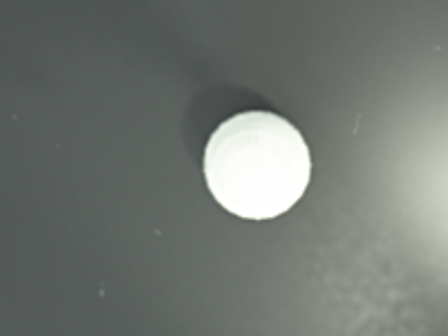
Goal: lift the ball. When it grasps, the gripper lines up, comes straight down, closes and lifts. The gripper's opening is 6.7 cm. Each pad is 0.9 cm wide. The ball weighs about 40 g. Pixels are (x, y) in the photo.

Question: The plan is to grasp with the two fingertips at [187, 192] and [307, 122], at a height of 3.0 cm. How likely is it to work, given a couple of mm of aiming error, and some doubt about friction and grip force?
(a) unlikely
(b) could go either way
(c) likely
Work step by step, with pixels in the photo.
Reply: Way in: clear.
The fingers overlap it by 2.0 cm from their tips.
Width at the pads: 4.8 cm
Once gripped, the pads press on it about 10° from head-on.
Weight: about 40 g
Center of mass: [257, 165], 0.7 cm horizontally from the middle of where it's gripped
The pads can hold that.
Answer: c
